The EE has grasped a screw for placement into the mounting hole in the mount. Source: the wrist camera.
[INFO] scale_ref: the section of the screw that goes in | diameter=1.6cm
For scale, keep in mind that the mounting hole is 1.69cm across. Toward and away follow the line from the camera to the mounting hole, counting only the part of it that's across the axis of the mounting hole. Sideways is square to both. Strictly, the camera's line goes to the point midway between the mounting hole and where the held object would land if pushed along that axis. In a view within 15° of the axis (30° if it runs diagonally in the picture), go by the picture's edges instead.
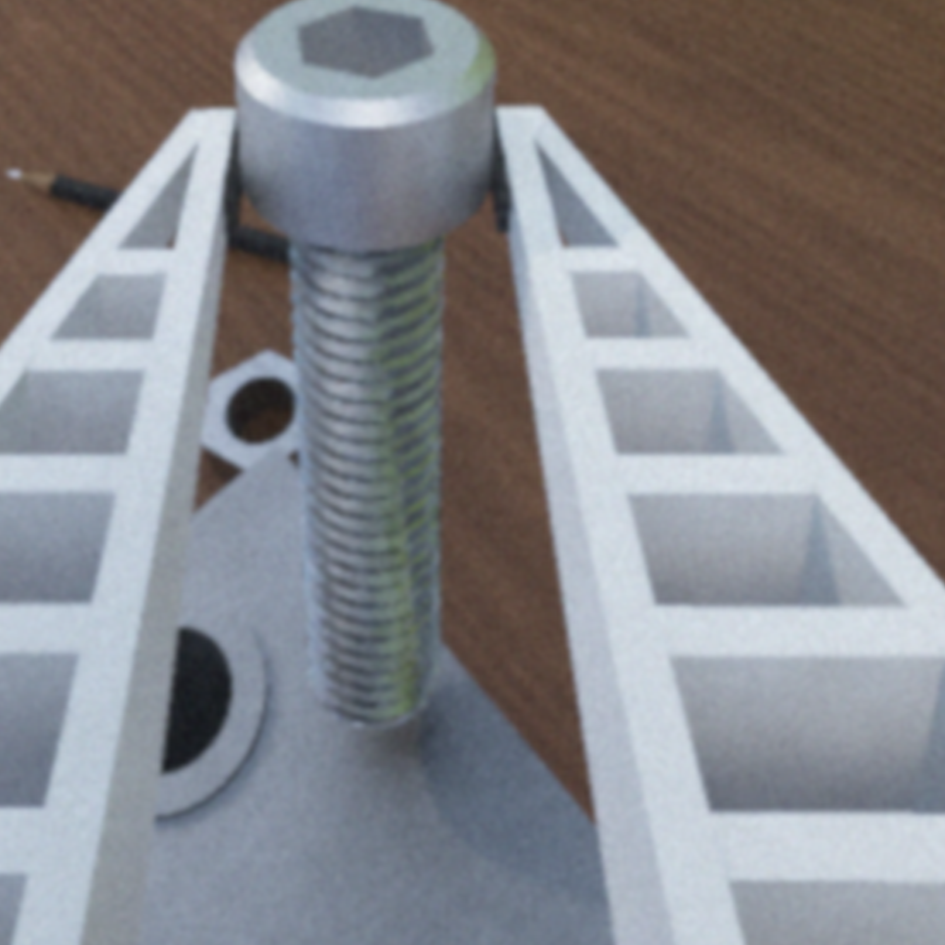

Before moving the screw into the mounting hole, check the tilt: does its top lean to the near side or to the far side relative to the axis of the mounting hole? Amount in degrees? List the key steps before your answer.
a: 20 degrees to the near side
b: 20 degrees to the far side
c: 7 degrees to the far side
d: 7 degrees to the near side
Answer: Tip at [372, 668]
50 mm back along its center line: [368, 330]
If it were straight, that would be at [282, 434]
The difference has a component of 54.8 px to the far side
At about 8.65 px/mm, that's 54.8 / 8.65 = 6.3 mm
Its top leans asin(6.3 / 50) = 7° that way, so its tip points to the near side
So: c
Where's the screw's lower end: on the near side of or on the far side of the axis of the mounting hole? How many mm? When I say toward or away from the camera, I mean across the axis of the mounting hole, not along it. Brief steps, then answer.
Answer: Tip at [372, 668], mounting hole at [167, 697]
Gap along the axis ≈ 7.5 mm
Pushed straight in, it lands at [383, 696]
Its miss has a component of 125.6 px to the near side
Scale that way ≈ 8.25 px/mm
Offset = 125.6 / 8.25 = 15.2 mm
So: near side, 15.2 mm
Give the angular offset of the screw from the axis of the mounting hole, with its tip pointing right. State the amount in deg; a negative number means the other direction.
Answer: -15
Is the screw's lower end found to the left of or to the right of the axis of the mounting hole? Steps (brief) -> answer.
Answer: Tip at [372, 668], mounting hole at [167, 697]
Gap along the axis ≈ 7.5 mm
Pushed straight in, it lands at [383, 696]
Its miss has a component of 196.8 px right
Scale that way ≈ 8.6 px/mm
Offset = 196.8 / 8.6 = 22.9 mm
So: right
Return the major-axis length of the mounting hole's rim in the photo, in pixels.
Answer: 155 px
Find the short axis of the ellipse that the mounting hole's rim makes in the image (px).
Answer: 123 px
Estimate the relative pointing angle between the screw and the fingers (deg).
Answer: 90 degrees
